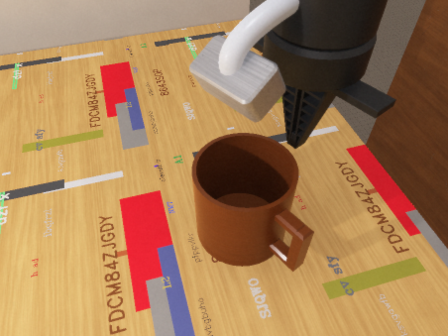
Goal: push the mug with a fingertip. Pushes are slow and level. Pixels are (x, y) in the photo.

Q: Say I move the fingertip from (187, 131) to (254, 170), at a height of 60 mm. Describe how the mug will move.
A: It slides, and turns clockwise by about 20° (seen from above).
